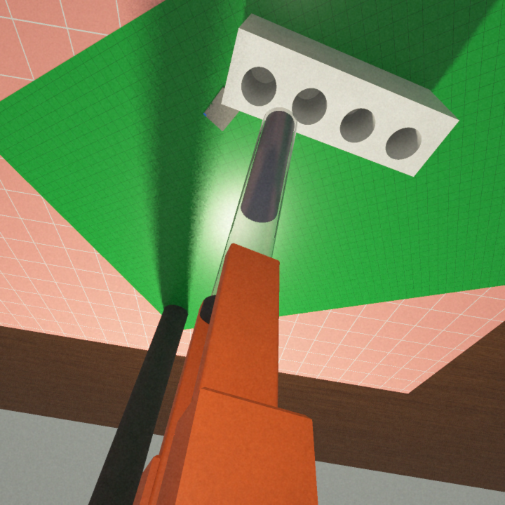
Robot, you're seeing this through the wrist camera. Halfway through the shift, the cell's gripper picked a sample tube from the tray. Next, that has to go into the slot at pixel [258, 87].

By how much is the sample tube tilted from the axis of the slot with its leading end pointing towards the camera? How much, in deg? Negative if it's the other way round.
13.6
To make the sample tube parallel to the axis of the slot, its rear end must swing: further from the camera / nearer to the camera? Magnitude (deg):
Nearer, 13.6 degrees
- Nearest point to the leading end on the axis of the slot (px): (251, 109)
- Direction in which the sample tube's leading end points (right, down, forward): [0.19, -0.83, 0.52]
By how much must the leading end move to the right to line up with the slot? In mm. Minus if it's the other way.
-18
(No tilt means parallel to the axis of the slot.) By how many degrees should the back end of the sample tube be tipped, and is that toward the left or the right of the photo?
2.3°, toward the right.
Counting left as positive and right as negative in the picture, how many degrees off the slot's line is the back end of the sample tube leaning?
2.3°
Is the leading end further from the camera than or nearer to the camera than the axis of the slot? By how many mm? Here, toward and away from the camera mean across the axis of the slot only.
Further, 4 mm
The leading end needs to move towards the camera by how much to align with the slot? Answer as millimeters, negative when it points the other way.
4
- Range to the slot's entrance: 23.9 cm
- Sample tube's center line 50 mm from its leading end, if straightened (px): (275, 162)
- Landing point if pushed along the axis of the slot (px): (283, 99)
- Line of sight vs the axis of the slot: 16.3 degrees
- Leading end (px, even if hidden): (280, 123)
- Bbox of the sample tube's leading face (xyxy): [264, 107, 295, 136]
